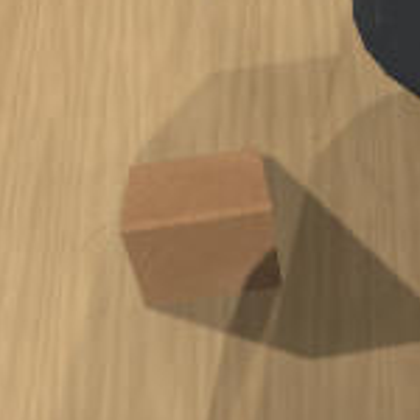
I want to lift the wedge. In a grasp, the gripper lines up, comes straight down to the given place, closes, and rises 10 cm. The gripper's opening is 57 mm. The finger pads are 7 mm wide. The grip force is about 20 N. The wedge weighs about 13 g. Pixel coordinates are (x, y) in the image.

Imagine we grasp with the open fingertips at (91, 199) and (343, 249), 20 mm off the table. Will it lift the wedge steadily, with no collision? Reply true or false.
true
